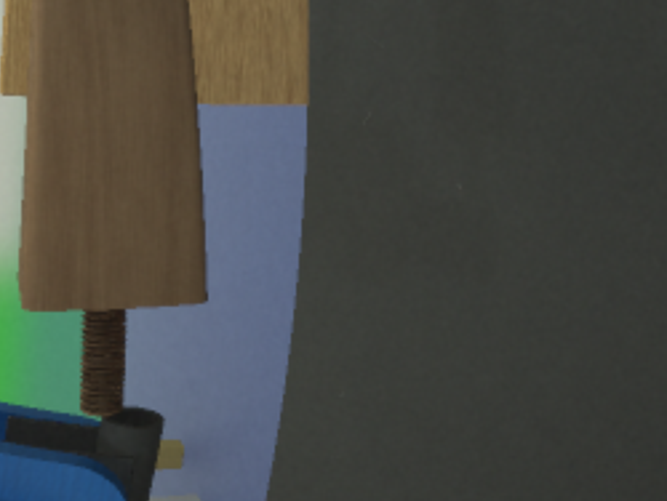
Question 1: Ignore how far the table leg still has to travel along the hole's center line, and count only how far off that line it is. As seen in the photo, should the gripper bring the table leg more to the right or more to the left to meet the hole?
It should bring it more to the right.
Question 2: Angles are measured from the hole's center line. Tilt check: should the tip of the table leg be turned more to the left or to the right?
left
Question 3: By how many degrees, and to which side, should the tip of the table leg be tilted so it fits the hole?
6° to the left
